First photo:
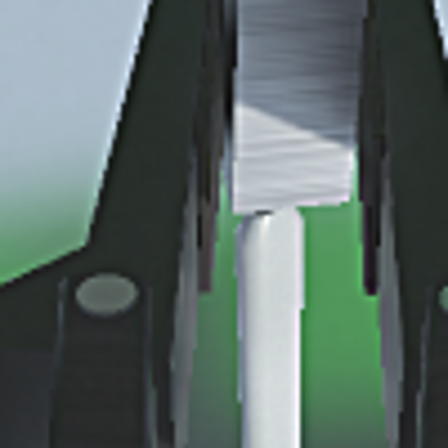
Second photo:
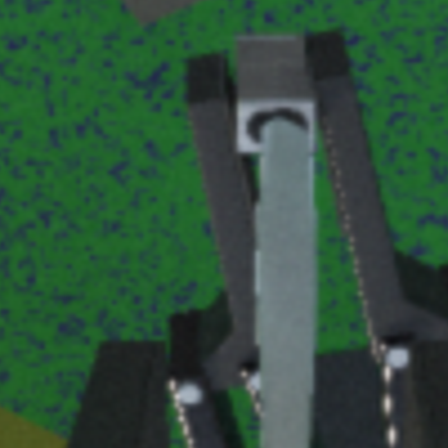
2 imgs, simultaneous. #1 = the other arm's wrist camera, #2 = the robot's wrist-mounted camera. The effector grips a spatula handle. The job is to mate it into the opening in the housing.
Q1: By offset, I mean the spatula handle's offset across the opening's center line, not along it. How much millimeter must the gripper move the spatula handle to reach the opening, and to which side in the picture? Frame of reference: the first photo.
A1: 1.7 mm to the right
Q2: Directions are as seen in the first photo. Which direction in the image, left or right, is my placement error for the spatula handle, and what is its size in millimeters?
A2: Left, 1.7 mm
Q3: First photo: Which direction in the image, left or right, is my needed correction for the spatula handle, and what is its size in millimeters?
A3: Right, 1.7 mm
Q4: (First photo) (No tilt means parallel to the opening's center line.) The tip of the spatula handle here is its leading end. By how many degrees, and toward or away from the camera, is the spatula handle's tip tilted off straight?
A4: 3 degrees, toward the camera.
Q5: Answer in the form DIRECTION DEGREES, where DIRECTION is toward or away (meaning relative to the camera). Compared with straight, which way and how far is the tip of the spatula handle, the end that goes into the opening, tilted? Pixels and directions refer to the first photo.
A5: toward 3
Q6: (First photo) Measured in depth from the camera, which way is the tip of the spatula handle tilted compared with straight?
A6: Toward the camera
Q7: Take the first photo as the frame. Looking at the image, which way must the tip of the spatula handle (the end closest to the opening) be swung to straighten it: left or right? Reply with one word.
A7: right
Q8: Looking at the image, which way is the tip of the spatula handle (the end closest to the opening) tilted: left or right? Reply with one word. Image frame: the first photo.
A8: left
